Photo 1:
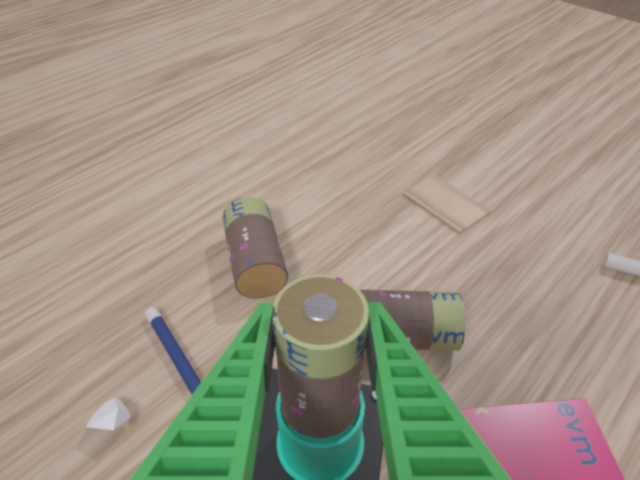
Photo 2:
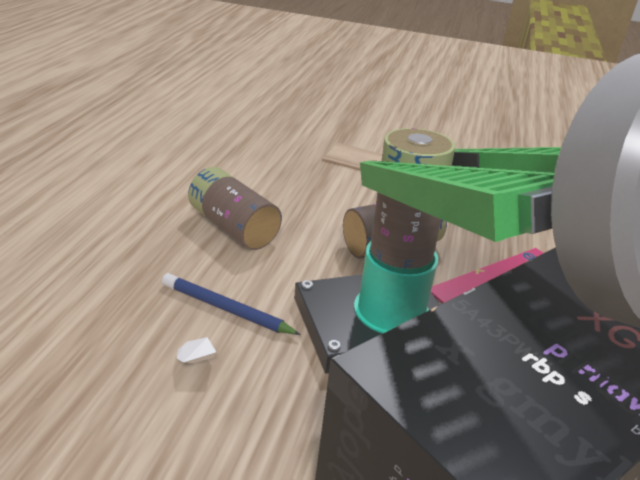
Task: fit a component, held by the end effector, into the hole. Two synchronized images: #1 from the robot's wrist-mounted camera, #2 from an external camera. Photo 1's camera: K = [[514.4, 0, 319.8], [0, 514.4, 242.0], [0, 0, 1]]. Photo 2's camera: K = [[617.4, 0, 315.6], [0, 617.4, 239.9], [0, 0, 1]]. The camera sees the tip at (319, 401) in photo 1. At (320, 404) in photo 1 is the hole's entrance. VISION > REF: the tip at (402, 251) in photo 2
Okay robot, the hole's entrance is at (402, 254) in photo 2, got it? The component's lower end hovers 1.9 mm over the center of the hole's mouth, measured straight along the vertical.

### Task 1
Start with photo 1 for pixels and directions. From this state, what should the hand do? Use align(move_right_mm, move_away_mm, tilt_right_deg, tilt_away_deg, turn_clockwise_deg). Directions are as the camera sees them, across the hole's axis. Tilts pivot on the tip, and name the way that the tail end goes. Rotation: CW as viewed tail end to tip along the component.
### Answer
align(0.2, -0.3, 0, -3, 0)
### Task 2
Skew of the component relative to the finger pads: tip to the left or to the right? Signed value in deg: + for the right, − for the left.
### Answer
0
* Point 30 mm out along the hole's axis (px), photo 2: (411, 204)
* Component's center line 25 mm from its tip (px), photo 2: (408, 208)
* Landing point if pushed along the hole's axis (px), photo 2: (401, 253)
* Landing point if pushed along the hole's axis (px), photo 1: (319, 403)
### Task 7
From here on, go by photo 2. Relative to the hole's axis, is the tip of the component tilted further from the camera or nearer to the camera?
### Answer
Nearer
